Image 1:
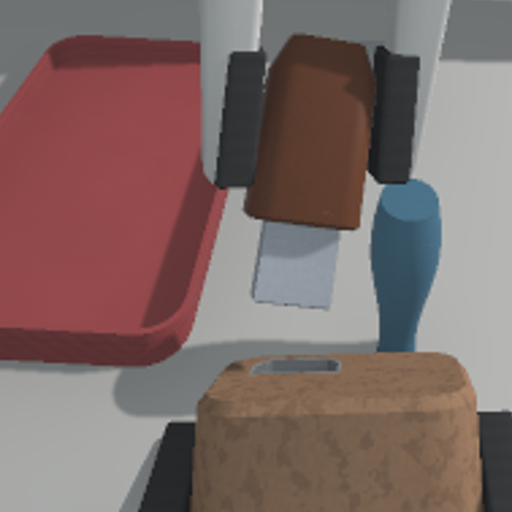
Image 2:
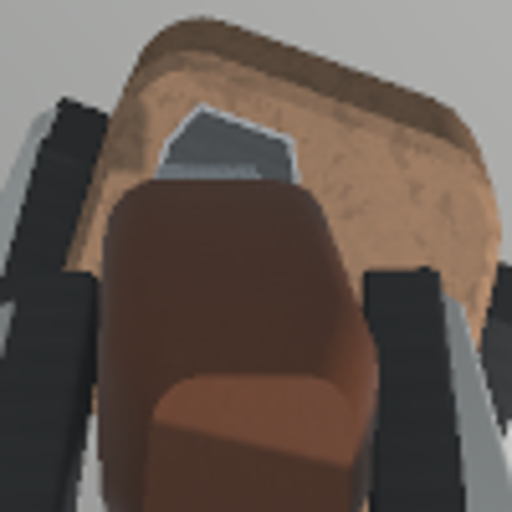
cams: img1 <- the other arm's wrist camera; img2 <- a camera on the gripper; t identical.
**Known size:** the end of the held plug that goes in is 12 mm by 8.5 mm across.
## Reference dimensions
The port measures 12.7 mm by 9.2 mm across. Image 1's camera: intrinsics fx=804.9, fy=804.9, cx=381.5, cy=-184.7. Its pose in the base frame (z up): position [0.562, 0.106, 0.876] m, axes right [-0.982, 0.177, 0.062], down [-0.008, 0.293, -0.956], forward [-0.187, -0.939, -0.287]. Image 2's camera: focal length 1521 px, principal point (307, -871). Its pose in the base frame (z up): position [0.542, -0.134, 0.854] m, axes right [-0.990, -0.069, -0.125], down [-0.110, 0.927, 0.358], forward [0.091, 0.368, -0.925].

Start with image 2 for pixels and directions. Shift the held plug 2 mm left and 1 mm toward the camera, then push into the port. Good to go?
No. That move goes the wrong way. Swing the held plug's rear end 8.6° left, pivoting on its tip. Twist it 14.5° clockwise, as seen from its rear end. Move the held plug 2 mm right and 1 mm toward the camera. Then slide it straight in.
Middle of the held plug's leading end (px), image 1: (288, 301)
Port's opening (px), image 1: (297, 365)
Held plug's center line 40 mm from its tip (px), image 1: (326, 43)
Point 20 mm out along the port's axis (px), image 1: (299, 221)
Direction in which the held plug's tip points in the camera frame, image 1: [-0.12, 0.91, -0.40]
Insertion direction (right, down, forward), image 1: [0.03, 0.92, -0.40]
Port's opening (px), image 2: (229, 179)
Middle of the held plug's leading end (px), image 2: (203, 219)
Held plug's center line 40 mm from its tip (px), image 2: (249, 465)
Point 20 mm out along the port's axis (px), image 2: (215, 258)
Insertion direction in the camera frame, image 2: [0.01, 0.33, 0.95]
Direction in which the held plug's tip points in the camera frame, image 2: [-0.14, 0.29, 0.95]
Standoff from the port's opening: 9 mm
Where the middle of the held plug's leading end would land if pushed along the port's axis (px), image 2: (210, 187)
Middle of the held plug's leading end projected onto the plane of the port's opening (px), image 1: (286, 367)
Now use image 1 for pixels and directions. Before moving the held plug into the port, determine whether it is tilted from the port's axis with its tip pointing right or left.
Left
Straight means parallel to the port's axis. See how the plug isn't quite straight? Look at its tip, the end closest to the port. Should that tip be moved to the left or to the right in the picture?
Right
